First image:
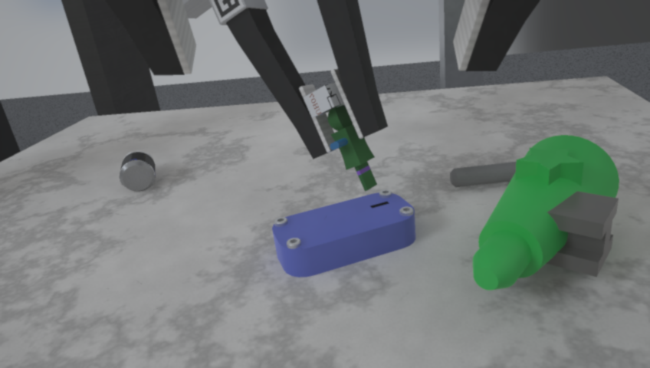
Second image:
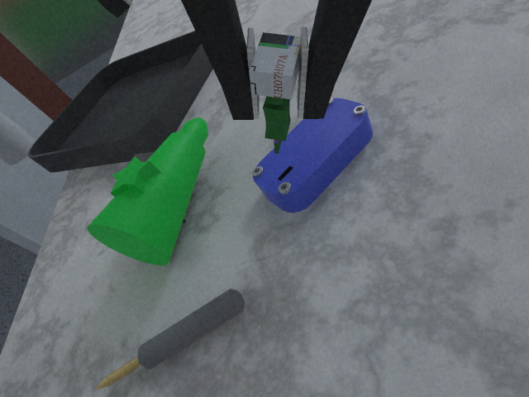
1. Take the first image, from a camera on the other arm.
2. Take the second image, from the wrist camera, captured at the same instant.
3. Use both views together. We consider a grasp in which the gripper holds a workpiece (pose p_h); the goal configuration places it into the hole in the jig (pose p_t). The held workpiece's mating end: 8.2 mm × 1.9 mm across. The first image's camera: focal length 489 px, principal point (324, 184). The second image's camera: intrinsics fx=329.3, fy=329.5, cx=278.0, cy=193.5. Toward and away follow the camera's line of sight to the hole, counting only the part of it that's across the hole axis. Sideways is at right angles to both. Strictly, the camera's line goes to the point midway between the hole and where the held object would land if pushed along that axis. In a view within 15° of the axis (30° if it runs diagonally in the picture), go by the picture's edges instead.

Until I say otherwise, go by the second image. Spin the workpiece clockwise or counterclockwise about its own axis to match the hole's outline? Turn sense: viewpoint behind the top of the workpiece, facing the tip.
Clockwise

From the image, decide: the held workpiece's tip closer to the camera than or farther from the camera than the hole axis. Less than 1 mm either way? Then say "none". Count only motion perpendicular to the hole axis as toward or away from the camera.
Farther

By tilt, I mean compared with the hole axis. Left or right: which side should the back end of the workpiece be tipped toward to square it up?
Left

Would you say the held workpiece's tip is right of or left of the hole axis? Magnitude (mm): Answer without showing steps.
Right, 3.5 mm

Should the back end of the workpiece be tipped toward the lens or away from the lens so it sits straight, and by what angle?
Away from the lens, 19°
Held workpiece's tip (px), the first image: (371, 187)
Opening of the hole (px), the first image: (379, 204)
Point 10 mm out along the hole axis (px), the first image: (378, 185)
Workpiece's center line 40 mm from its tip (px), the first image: (336, 107)
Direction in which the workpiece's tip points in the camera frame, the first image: [0.40, 0.91, 0.07]
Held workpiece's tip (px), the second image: (278, 146)
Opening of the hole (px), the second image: (285, 173)
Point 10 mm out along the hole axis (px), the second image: (276, 159)
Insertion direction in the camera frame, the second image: [0.41, 0.59, 0.69]
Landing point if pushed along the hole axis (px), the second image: (288, 163)
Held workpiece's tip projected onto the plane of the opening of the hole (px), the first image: (373, 210)
